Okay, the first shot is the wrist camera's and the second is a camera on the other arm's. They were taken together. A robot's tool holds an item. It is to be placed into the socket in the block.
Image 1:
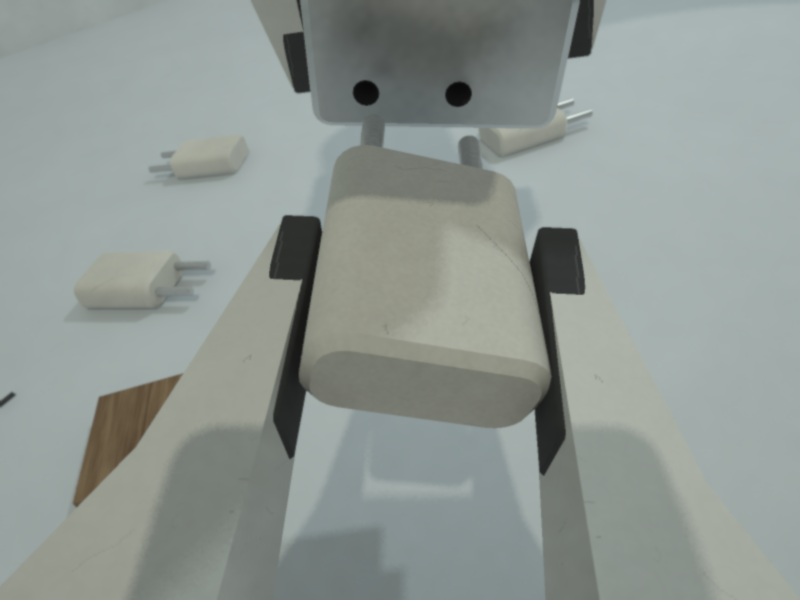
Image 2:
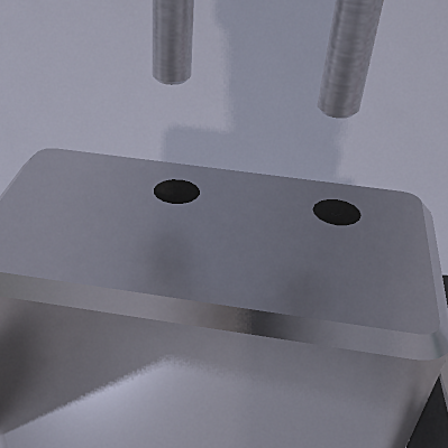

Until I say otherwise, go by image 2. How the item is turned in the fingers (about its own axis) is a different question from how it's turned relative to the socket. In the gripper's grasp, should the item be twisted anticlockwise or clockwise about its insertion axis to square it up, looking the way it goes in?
Anticlockwise

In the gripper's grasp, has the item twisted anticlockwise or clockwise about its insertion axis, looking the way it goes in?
Clockwise

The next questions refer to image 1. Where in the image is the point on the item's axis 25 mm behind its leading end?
(423, 215)

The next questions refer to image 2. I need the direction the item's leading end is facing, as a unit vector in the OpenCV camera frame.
[-0.03, 0.74, 0.67]

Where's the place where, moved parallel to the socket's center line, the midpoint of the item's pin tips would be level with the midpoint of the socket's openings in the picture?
(240, 188)

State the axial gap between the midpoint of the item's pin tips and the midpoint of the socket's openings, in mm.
11.6

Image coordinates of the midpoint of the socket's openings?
(255, 201)

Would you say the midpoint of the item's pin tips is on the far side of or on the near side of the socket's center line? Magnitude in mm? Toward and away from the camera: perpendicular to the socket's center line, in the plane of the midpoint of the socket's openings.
2.5 mm to the far side

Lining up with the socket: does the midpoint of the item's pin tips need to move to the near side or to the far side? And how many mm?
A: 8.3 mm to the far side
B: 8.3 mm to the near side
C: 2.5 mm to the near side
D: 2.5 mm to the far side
C

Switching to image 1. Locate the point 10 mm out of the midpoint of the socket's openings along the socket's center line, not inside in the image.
(411, 117)

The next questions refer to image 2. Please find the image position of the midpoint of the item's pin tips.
(251, 94)

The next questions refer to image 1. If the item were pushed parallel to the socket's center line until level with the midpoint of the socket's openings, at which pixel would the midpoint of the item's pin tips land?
(421, 105)

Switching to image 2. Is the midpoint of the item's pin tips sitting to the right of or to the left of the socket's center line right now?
left

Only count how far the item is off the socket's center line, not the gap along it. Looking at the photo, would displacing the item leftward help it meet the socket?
No

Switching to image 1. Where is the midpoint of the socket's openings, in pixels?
(412, 93)

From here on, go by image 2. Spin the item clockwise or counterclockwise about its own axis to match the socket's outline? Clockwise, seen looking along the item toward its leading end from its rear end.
counterclockwise

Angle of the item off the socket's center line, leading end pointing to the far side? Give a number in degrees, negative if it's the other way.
-2

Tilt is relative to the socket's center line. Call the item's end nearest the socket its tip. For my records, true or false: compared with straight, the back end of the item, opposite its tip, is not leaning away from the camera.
False

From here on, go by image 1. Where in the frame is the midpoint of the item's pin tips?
(421, 133)

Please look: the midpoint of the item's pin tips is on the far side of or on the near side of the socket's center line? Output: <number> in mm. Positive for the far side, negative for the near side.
+2.4

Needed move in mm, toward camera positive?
2.4 mm

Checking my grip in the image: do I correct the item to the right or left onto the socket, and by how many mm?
Left, 2.0 mm
